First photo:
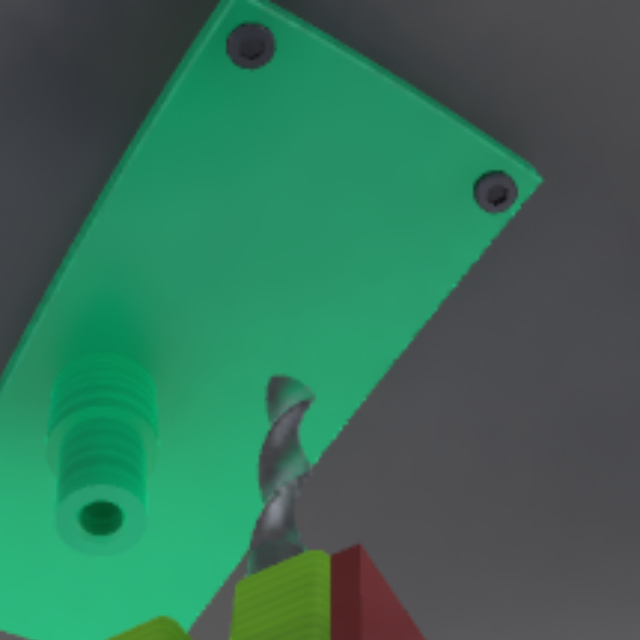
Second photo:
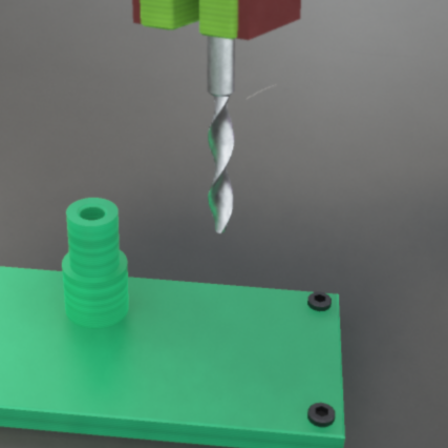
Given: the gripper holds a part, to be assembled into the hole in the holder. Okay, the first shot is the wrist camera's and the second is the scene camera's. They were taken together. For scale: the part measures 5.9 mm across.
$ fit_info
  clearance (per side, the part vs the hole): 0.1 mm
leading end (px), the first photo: (291, 387)
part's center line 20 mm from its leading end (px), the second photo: (220, 146)
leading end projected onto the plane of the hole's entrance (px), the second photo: (219, 244)
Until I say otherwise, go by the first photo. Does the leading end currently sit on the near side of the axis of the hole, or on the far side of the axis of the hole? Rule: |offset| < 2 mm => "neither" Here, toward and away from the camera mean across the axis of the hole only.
near side
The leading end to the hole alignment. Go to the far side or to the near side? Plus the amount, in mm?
22.0 mm to the far side
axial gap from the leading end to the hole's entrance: 4.8 mm
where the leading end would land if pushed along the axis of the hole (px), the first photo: (286, 367)
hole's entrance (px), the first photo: (101, 521)
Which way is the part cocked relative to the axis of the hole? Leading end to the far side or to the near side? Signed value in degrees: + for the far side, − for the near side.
2.5
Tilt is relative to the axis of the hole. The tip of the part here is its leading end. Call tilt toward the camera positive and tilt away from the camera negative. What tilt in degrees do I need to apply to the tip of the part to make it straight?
+2.5°
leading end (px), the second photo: (220, 227)
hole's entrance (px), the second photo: (92, 211)
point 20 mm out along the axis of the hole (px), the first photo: (100, 626)
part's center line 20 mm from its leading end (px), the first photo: (284, 484)
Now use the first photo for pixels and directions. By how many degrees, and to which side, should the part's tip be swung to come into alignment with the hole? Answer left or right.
9.0 degrees, left
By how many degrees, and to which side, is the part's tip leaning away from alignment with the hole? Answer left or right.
9.0 degrees, right
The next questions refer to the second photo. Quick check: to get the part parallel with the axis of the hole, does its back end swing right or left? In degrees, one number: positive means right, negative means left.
1.6
